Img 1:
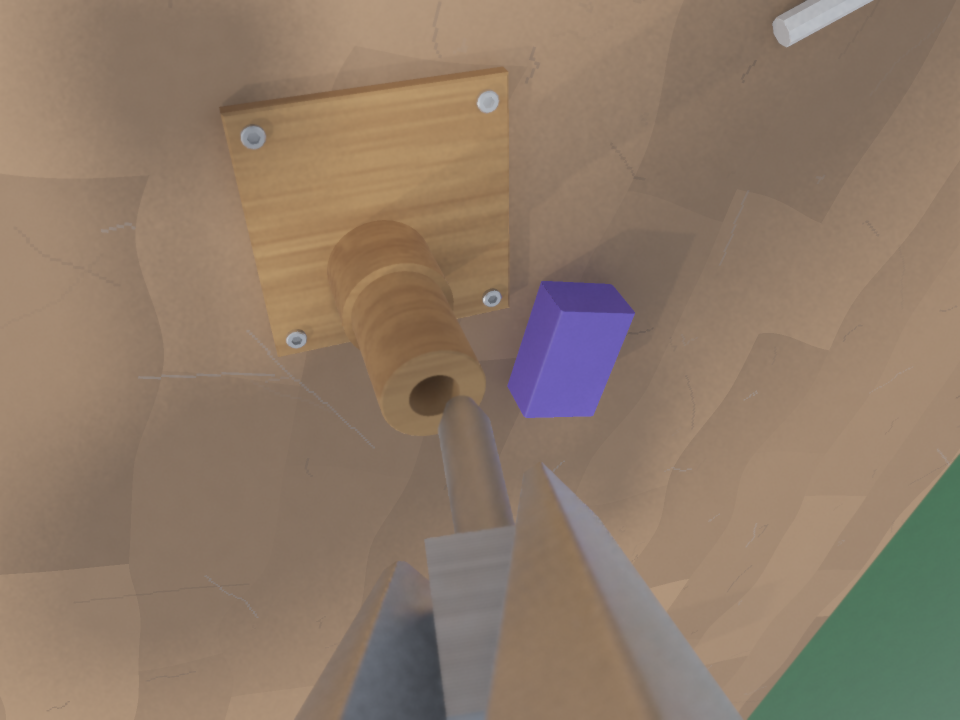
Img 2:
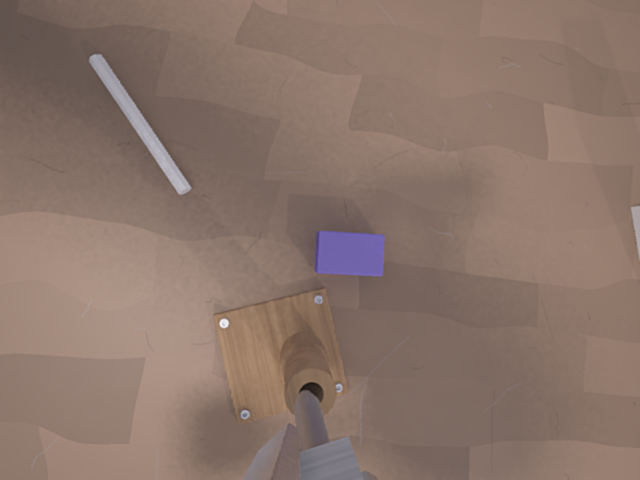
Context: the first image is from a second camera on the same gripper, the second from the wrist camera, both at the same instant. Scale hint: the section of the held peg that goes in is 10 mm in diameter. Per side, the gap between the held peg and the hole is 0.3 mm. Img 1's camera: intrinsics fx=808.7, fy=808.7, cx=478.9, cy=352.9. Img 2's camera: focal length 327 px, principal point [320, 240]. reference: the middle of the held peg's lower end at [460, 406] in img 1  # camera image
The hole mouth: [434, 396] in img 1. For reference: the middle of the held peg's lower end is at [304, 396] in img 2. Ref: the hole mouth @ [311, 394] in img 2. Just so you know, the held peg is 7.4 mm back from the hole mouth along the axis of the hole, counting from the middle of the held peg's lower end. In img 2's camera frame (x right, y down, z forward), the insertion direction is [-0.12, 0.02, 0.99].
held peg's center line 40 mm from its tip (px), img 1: [495, 579]
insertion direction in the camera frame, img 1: [-0.31, -0.59, 0.74]
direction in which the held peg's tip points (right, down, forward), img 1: [-0.15, -0.63, 0.76]
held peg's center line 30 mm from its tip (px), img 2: [316, 455]
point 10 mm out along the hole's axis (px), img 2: [313, 406]
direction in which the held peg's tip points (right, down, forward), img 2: [-0.17, -0.14, 0.98]
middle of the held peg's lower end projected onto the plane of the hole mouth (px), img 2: [303, 388]
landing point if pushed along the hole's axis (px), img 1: [449, 382]
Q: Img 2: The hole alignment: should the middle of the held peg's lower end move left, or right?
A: right
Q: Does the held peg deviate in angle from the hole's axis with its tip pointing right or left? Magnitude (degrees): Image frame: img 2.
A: left, 1°
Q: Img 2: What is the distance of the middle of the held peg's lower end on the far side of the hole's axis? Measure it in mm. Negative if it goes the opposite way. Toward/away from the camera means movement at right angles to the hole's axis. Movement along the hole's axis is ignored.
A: -3.2
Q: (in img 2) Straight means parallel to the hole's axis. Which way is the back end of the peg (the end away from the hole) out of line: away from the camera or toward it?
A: Away from the camera
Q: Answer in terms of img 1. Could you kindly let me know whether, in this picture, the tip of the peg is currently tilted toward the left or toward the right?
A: The tip is tilted toward the right.
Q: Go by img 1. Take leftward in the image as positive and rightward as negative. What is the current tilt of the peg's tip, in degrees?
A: -9°
